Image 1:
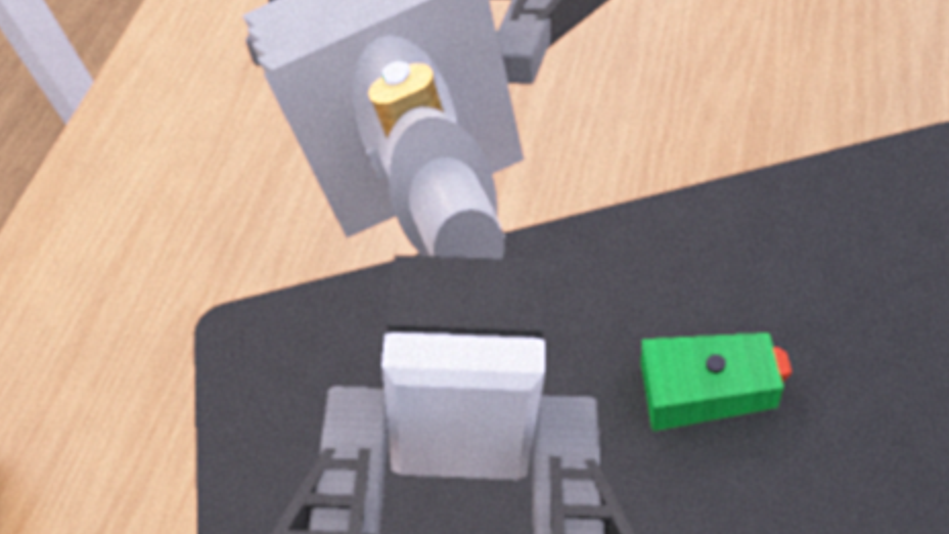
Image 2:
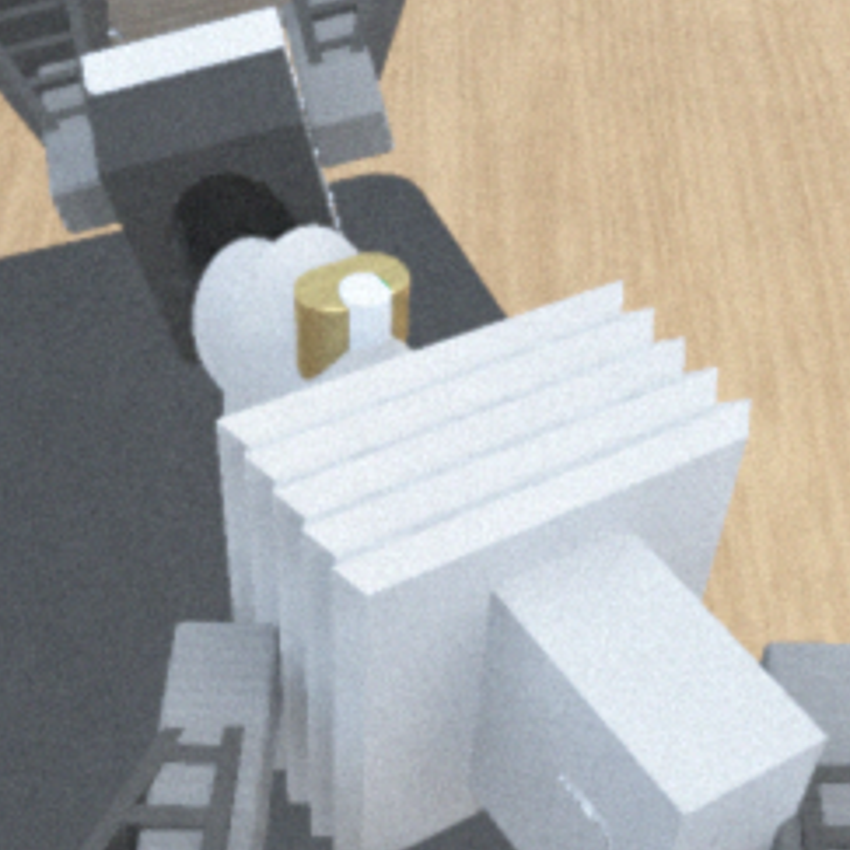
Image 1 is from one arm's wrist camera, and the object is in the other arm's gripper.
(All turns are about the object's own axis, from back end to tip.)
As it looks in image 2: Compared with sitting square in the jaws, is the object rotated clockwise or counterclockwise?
clockwise
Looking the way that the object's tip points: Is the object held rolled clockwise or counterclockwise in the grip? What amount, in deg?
clockwise, 5°
